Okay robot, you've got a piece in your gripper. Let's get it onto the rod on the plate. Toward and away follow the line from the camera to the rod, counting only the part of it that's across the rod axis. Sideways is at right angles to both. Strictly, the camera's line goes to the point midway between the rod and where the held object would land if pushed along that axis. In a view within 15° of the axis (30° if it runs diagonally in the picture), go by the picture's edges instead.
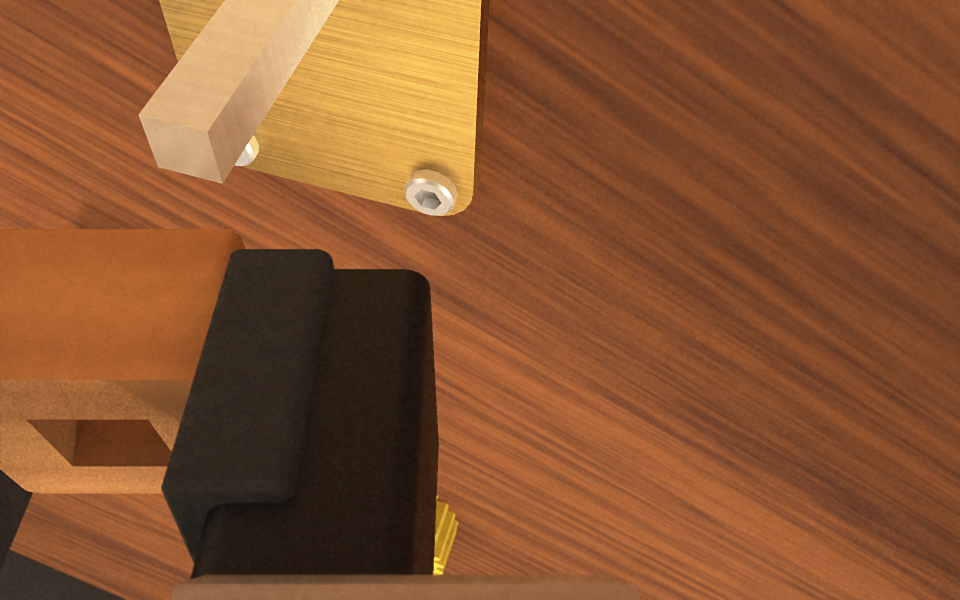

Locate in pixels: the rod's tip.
(181,150)
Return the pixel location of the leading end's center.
(142,302)
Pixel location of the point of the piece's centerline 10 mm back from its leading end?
(115,412)
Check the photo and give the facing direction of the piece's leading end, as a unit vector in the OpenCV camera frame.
[0.00, -0.84, 0.54]
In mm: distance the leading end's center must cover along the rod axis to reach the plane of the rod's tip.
12.1 mm
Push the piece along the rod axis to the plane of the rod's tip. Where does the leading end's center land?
(209,198)
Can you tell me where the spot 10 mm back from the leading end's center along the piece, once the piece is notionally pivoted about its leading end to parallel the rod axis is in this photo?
(77,404)
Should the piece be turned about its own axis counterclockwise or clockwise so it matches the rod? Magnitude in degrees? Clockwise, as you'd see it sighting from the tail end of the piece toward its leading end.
Clockwise, 2°
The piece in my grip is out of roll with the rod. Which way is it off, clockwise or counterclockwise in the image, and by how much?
Counterclockwise, by 2°.
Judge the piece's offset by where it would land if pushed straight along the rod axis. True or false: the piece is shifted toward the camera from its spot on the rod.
False
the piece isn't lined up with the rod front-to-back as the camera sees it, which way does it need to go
forward, toward the camera
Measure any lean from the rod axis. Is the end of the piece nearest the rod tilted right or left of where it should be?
left
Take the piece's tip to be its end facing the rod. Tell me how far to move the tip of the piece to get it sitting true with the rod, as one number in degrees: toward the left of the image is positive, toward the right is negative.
-15°
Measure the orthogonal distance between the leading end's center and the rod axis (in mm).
5.8 mm
